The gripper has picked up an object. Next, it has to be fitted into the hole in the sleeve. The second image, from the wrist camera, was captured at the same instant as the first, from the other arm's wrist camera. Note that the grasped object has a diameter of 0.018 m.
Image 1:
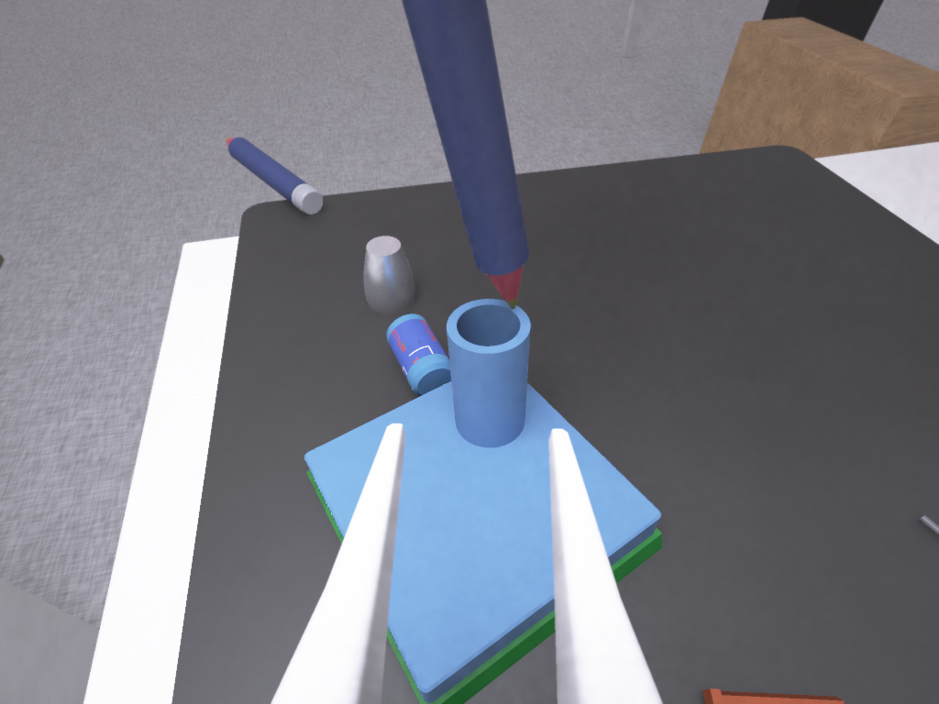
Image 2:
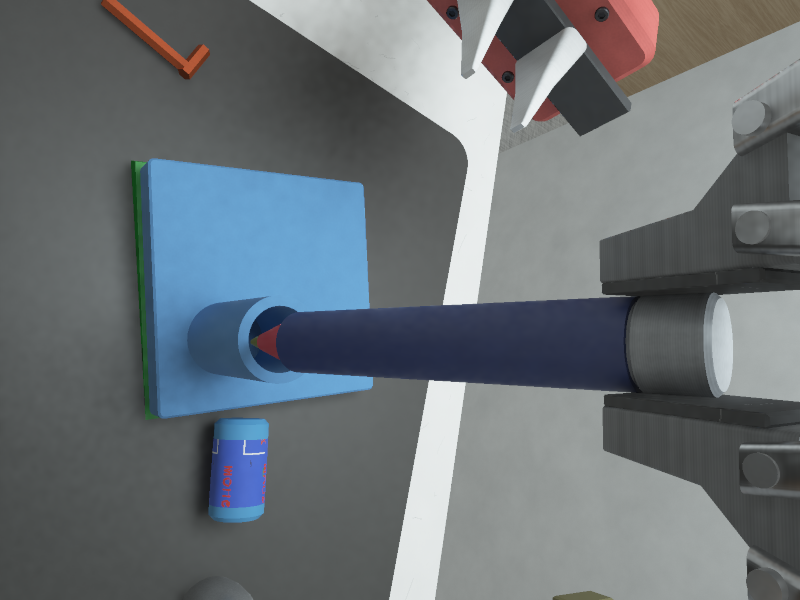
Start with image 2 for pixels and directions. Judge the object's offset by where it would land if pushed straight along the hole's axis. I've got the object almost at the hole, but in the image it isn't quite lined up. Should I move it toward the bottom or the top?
top
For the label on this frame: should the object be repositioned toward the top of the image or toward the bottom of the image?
Top
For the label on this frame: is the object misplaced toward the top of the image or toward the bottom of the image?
Bottom
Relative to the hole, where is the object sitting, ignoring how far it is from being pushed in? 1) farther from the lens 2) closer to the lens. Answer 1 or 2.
2
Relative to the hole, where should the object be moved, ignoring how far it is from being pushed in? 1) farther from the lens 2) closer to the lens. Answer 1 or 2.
1
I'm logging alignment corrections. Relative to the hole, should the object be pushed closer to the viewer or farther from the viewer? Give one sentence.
It should be pushed farther from the viewer.
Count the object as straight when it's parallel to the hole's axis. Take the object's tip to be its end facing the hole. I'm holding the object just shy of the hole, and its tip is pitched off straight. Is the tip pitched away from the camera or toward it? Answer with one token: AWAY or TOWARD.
TOWARD
